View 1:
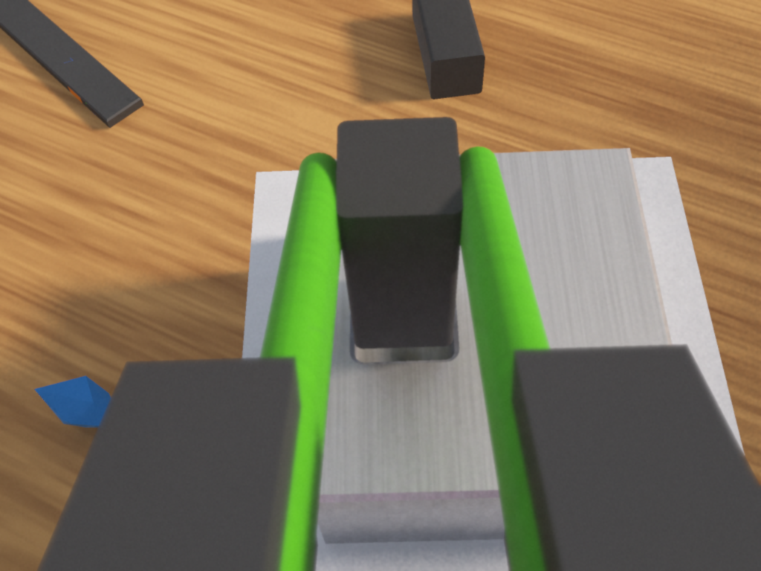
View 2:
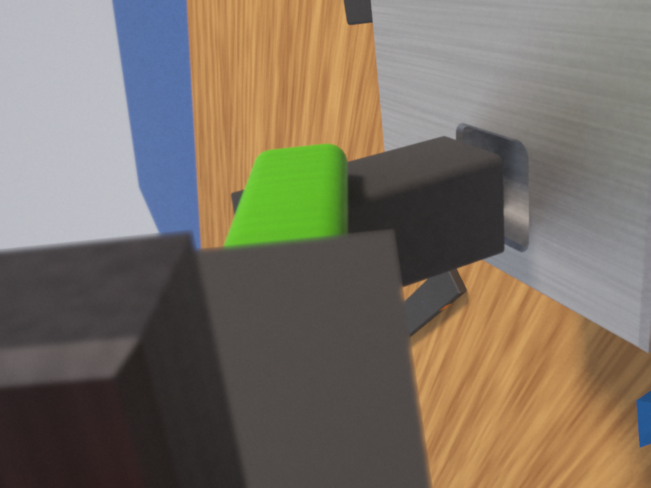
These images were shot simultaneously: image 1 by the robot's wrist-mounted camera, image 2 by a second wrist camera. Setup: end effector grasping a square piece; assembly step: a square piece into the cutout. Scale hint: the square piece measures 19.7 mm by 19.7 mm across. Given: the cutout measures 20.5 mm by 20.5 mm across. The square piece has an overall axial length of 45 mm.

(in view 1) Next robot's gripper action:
It's lined up and straight, so slide it straight in.
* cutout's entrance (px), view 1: (403, 314)
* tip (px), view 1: (402, 304)
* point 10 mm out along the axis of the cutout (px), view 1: (402, 290)
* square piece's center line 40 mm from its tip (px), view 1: (398, 183)
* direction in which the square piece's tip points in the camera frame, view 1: [0.04, 0.51, 0.86]
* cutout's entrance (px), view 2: (490, 186)
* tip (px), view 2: (471, 193)
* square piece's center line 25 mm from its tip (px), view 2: (358, 227)
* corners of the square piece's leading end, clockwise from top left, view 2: (440, 134), (502, 156), (504, 255), (445, 224)
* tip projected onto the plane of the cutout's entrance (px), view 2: (491, 187)
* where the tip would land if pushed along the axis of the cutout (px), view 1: (402, 315)
